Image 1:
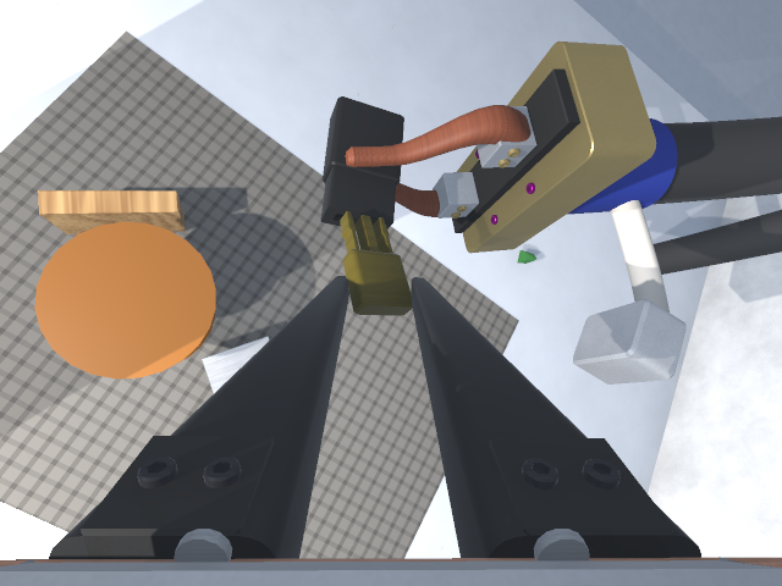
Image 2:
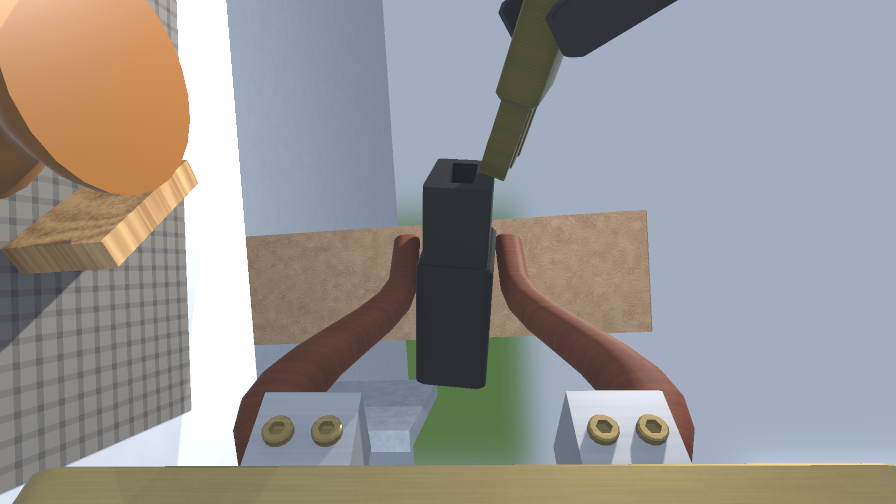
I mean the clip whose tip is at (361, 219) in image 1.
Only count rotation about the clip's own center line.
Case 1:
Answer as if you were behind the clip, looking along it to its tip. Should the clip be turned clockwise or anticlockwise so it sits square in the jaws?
anticlockwise
